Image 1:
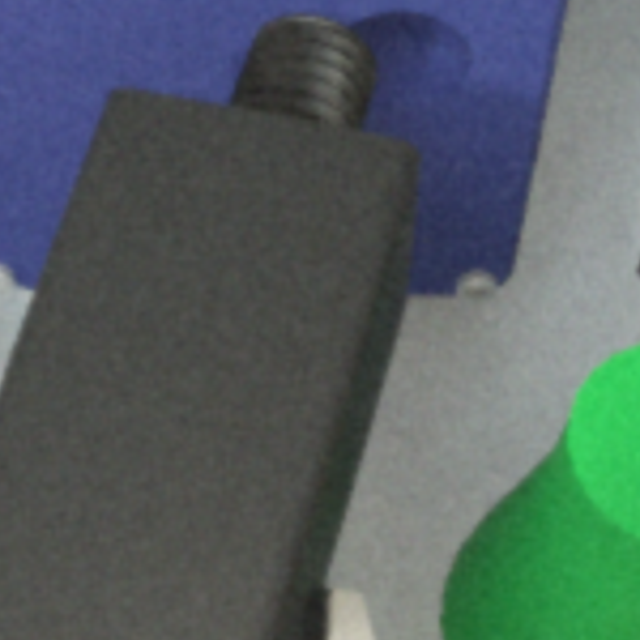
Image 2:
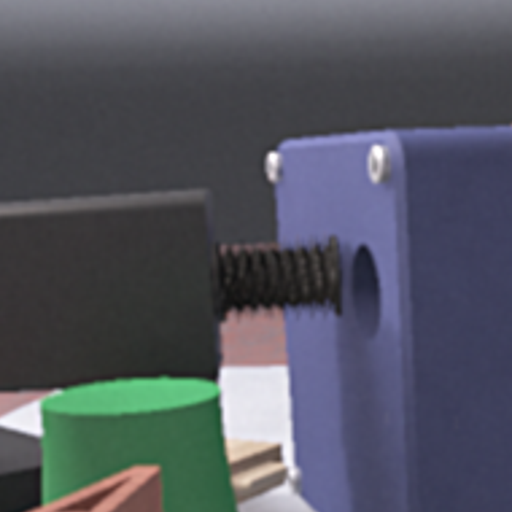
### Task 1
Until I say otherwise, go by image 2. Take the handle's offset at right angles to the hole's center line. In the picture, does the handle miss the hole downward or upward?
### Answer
It misses upward in the picture.

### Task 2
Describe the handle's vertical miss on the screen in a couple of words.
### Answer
Too far up

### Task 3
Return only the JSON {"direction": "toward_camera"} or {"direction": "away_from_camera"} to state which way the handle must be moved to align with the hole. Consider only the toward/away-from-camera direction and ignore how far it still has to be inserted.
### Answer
{"direction": "toward_camera"}

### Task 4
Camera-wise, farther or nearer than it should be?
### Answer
Farther

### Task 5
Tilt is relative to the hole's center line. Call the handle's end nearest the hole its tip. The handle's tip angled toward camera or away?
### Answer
toward

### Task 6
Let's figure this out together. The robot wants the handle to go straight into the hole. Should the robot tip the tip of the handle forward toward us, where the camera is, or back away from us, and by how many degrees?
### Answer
Back away from us, 13 degrees.
